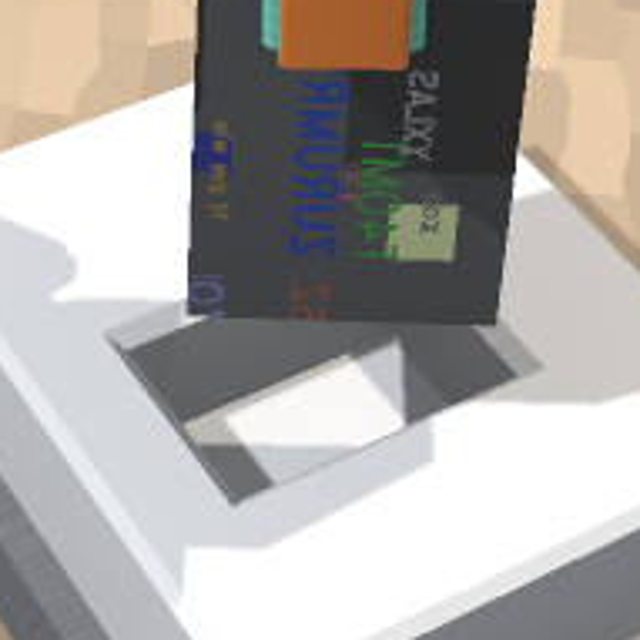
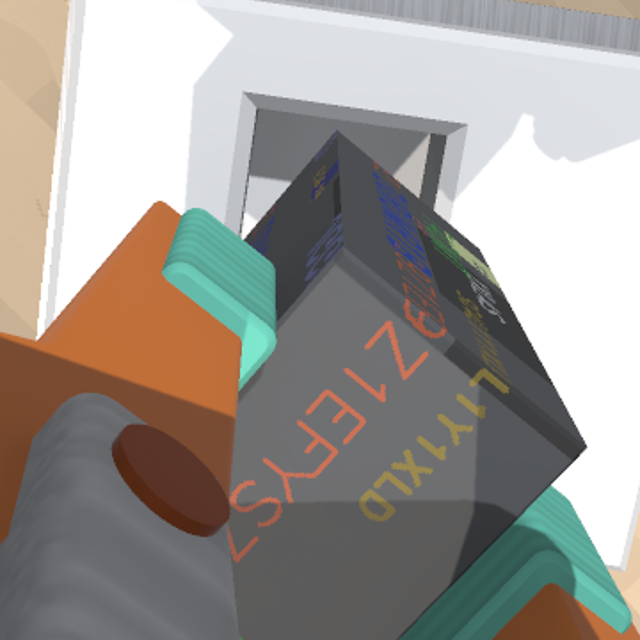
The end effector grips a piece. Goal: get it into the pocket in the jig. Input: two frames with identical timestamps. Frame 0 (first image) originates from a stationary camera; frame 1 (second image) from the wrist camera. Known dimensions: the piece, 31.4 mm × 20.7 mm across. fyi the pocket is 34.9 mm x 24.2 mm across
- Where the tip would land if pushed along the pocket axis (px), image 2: (314, 256)
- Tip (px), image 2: (316, 293)
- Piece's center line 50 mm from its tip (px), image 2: (309, 495)
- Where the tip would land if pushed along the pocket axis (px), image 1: (333, 362)
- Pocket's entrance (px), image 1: (322, 350)
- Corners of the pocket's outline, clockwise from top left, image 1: (126, 337), (396, 226), (519, 363), (240, 487)
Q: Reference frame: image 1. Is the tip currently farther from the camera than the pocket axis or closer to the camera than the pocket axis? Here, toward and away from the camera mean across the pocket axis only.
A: Closer
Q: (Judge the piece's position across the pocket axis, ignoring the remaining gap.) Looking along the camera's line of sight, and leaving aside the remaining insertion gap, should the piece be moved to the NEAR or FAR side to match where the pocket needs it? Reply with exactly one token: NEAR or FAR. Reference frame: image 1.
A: FAR
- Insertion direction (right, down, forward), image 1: [-0.04, 0.84, 0.55]
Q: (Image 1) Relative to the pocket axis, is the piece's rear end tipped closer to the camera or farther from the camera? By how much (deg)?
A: Closer, 1°
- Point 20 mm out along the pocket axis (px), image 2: (336, 305)
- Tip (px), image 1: (340, 250)
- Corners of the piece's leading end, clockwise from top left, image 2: (336, 129), (479, 248), (298, 447), (159, 337)
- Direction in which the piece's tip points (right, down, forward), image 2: [0.05, -0.22, 0.97]
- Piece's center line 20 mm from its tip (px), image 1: (351, 106)
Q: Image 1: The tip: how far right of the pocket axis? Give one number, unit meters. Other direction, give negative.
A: 0.0012
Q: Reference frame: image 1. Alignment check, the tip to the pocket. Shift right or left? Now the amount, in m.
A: Left, 0.0012 m
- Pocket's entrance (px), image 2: (331, 258)
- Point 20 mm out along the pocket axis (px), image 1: (330, 212)
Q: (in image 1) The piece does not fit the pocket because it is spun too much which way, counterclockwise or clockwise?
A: clockwise
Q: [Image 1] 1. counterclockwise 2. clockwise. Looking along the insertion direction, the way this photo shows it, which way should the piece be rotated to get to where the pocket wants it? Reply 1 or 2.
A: 1
